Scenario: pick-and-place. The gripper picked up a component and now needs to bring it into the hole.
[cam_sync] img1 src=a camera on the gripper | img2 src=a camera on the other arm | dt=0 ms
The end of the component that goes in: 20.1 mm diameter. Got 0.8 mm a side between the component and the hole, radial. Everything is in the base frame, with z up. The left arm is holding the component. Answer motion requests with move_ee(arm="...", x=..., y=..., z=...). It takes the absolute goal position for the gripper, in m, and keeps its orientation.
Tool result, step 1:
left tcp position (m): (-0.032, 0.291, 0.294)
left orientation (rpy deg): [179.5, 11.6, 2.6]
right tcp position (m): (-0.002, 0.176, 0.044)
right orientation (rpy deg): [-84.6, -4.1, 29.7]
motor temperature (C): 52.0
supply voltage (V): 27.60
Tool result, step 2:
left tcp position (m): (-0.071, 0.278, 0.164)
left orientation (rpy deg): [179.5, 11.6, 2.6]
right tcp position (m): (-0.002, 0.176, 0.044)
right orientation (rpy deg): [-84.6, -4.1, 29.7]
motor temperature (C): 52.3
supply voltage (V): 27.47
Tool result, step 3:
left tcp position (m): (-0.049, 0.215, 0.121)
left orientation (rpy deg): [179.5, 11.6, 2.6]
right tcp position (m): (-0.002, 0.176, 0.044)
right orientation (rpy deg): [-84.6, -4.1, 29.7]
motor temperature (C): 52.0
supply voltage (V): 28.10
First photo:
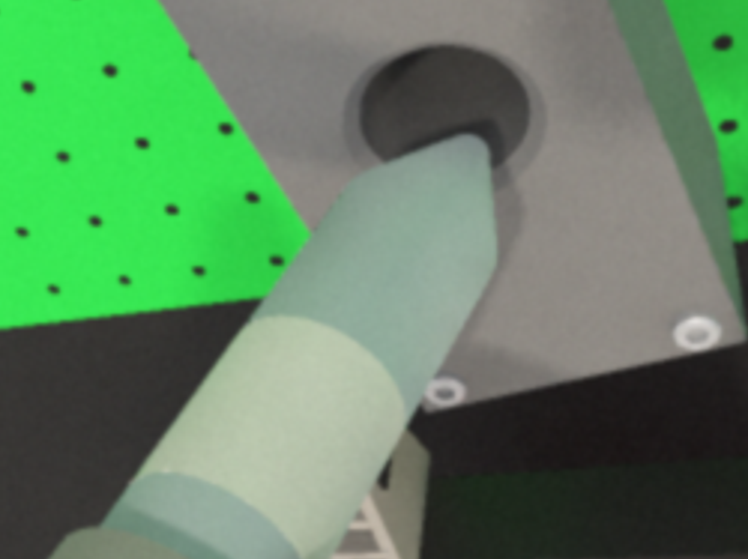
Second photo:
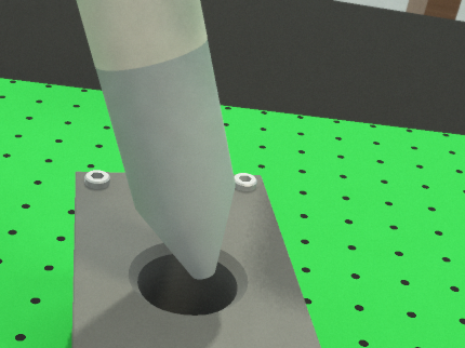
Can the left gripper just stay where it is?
move_ee(arm="left", x=-0.049, y=0.215, z=0.121)

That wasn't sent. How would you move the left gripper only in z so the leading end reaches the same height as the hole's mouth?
move_ee(arm="left", x=-0.049, y=0.215, z=0.118)
